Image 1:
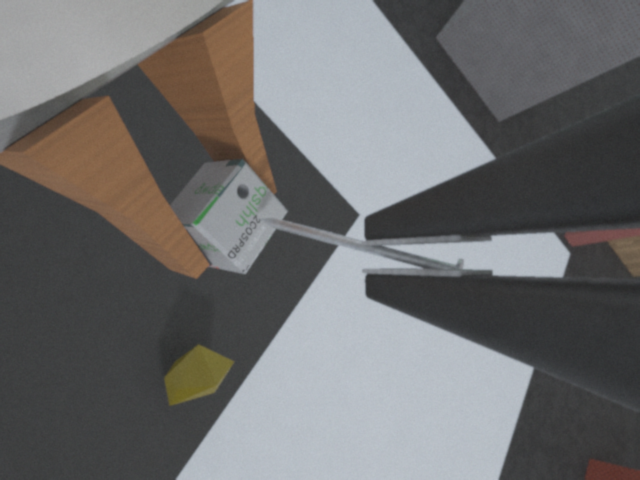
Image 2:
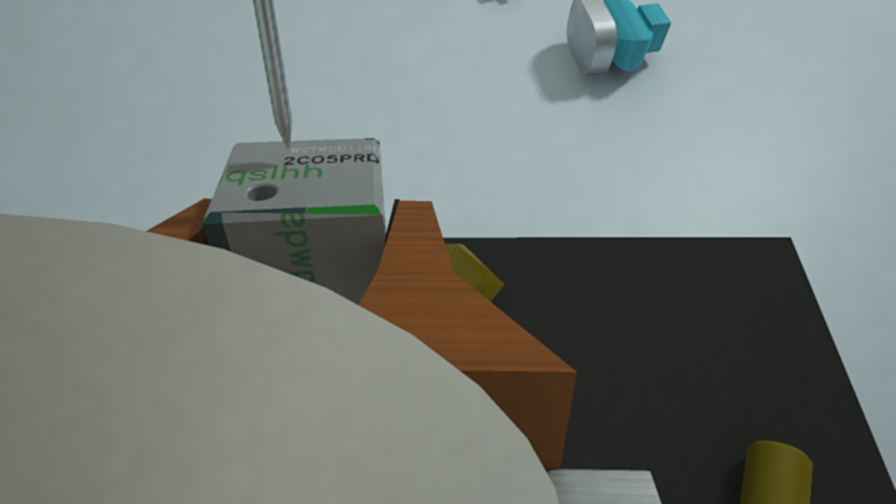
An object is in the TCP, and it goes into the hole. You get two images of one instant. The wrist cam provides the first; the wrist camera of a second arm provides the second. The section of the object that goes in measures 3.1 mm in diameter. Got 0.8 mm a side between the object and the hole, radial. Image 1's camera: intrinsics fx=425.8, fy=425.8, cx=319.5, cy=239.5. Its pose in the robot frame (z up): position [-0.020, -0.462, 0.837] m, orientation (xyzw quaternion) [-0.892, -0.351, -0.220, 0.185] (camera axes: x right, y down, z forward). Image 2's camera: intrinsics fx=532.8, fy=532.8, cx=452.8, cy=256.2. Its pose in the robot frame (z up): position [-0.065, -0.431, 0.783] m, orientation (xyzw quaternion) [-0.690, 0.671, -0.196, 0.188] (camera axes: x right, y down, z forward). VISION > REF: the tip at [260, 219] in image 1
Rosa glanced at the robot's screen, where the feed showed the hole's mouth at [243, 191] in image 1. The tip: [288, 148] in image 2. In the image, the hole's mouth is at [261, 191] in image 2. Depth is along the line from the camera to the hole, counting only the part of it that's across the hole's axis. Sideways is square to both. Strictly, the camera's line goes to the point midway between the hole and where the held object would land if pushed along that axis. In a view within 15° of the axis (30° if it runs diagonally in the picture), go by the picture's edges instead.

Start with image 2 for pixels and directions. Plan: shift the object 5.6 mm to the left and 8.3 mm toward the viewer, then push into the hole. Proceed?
No. Swing the object's back end 19° toward the viewer, pivoting on its tip. Then make that move, and guide it straight in.
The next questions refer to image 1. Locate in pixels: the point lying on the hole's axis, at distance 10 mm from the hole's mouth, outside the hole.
[263, 190]
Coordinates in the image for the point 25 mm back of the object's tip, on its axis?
[327, 237]
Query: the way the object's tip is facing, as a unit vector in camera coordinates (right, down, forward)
[-0.86, -0.23, 0.45]
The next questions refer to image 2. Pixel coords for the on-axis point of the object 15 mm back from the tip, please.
[272, 56]
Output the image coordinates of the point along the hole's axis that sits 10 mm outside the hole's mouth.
[248, 135]
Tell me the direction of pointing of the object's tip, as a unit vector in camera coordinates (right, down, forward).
[0.06, 0.94, 0.35]
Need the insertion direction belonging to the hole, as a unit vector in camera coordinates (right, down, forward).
[-0.02, 0.77, 0.63]
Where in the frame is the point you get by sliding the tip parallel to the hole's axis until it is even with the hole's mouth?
[290, 162]
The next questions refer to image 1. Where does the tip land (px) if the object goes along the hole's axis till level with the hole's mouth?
[255, 219]
